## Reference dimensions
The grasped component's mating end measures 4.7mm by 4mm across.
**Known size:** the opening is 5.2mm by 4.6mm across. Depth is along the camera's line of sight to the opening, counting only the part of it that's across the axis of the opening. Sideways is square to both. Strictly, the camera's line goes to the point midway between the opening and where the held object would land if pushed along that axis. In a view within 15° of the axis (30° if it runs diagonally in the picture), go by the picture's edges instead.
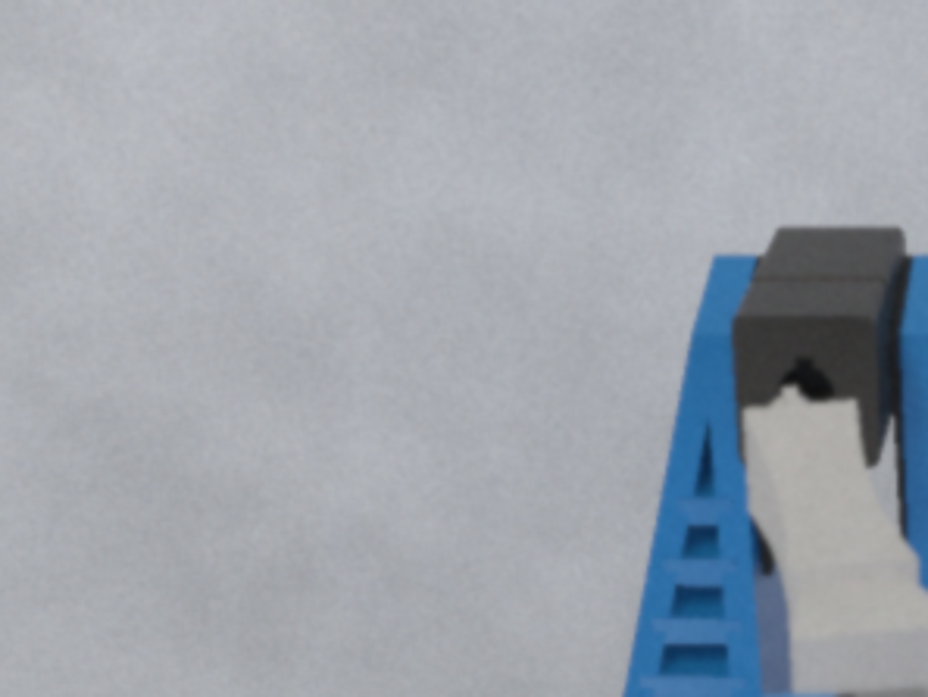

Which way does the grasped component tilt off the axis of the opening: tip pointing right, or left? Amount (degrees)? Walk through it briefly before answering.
Tip at (790, 418)
30 mm back along its center line: (839, 573)
If it were straight, that would be at (729, 576)
The difference has a component of 100.8 px right
At about 14.95 px/mm, that's 100.8 / 14.95 = 6.7 mm
Its tail end leans asin(6.7 / 30) = 13° that way, so its tip points left
So: Left, 13°
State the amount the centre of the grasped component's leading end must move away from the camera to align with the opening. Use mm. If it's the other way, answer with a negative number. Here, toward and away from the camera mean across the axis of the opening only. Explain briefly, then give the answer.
Tip at (790, 418), opening at (806, 392)
Gap along the axis ≈ 9.2 mm
Pushed straight in, it lands at (805, 378)
Its miss has a component of 12.5 px towards the camera
Scale that way ≈ 11.56 px/mm
Offset = 12.5 / 11.56 = 1.1 mm
So: +1.1
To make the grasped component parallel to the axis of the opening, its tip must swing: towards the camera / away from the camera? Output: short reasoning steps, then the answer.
Tip at (790, 418)
30 mm back along its center line: (839, 573)
If it were straight, that would be at (729, 576)
The difference has a component of 36.9 px towards the camera
At about 13.49 px/mm, that's 36.9 / 13.49 = 2.7 mm
Its tail end leans asin(2.7 / 30) = 5° that way, so its tip points away from the camera
So: Towards
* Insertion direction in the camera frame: [0.10, -0.46, 0.88]
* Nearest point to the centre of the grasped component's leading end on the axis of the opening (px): (790, 432)
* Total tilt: 14°
